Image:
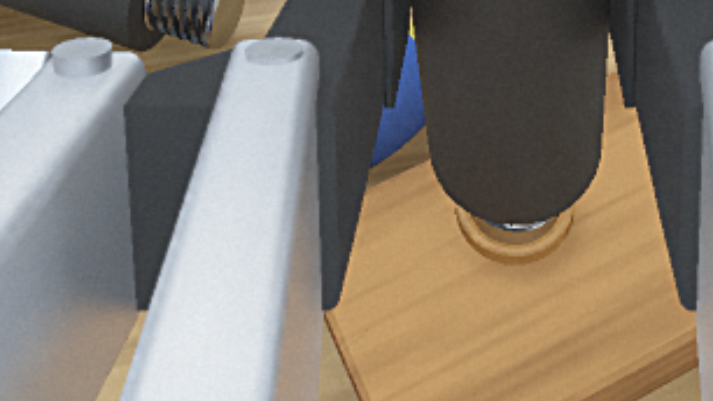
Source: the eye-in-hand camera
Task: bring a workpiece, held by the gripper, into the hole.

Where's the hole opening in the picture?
(515, 196)
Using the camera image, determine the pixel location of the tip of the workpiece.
(516, 186)
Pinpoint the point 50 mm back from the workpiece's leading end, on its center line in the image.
(511, 22)
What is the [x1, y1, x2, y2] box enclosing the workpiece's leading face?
[470, 143, 563, 231]
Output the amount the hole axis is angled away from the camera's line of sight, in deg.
23 degrees
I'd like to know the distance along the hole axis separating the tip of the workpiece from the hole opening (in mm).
27.3 mm
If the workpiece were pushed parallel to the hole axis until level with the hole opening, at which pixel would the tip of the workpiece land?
(517, 252)
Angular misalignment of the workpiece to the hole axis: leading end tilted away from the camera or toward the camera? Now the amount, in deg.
0 degrees
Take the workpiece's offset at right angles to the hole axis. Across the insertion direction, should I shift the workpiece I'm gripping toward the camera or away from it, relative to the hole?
I should shift it away from the camera.
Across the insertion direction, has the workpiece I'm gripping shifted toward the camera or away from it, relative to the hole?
It has shifted toward the camera.
